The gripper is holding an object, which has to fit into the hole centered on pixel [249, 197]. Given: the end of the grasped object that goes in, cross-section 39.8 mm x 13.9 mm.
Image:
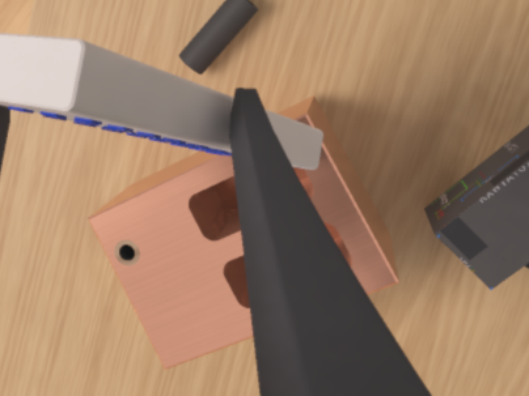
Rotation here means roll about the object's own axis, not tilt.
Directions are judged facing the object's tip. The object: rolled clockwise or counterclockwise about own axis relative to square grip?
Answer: Counterclockwise
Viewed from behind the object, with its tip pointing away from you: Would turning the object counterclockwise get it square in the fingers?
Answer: Yes
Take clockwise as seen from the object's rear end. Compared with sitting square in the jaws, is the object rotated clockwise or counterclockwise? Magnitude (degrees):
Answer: 10° clockwise
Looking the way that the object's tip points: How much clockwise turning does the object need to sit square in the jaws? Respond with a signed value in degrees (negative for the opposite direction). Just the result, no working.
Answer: -10
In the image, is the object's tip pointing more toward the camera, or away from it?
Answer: Away
